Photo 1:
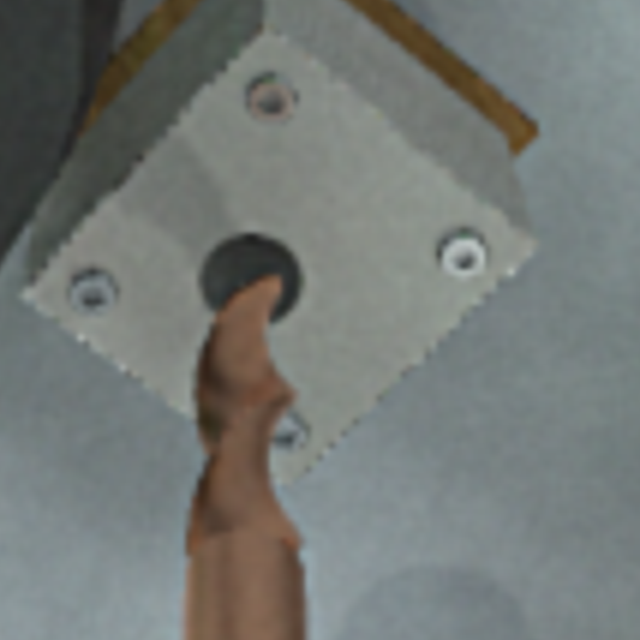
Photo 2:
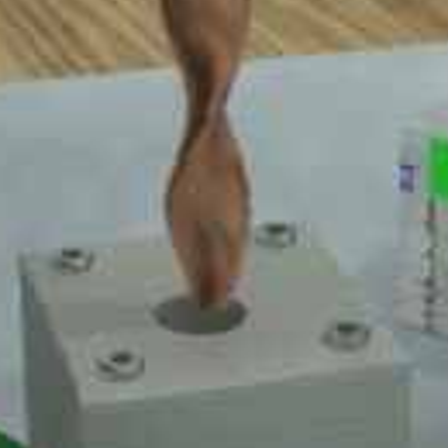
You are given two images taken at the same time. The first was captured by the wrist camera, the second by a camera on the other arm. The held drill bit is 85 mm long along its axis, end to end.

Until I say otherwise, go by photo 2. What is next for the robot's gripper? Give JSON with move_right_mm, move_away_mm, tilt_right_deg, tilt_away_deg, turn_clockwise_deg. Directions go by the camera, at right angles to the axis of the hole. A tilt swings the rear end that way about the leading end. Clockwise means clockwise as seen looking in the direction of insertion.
{"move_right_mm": -0.9, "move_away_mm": 1.4, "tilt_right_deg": 0, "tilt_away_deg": 0, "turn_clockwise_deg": 0}
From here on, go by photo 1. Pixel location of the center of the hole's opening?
(251, 281)
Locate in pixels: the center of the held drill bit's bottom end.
(245, 309)
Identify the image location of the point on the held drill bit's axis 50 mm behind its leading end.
(245, 598)
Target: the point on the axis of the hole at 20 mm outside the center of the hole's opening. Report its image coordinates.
(251, 377)
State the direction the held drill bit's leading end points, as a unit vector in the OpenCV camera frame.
[0.00, -0.60, 0.80]
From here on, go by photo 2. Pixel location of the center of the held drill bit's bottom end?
(208, 293)
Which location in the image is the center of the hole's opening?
(200, 313)
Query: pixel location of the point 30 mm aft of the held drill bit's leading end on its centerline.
(205, 40)
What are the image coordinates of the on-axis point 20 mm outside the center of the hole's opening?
(198, 149)
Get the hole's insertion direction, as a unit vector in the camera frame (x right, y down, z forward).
[0.01, 0.93, 0.36]
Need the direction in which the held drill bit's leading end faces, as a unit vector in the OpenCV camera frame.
[0.01, 0.93, 0.36]
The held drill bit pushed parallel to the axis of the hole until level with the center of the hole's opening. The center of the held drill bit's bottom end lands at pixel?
(208, 318)
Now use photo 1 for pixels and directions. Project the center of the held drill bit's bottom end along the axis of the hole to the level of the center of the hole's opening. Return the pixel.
(245, 294)
